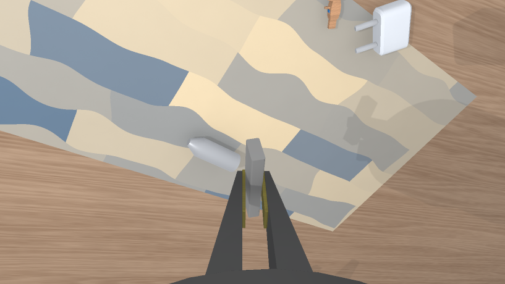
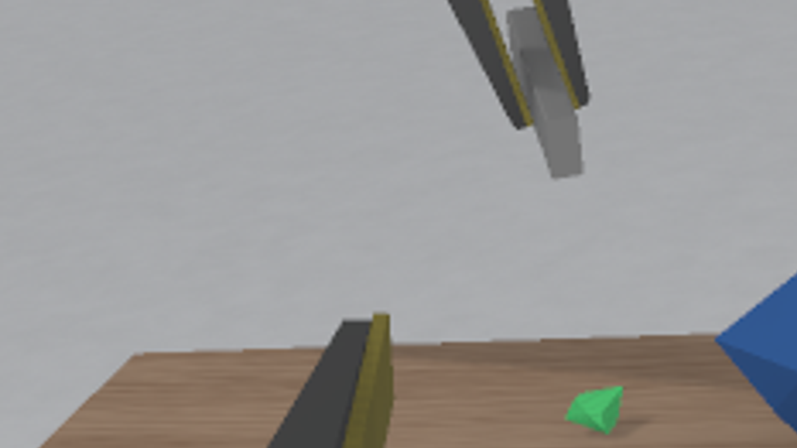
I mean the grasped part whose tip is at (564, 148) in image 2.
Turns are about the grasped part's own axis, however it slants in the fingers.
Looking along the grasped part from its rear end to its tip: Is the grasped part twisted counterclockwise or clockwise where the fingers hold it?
Counterclockwise
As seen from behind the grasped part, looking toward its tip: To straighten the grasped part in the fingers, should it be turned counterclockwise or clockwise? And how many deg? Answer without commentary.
12° clockwise
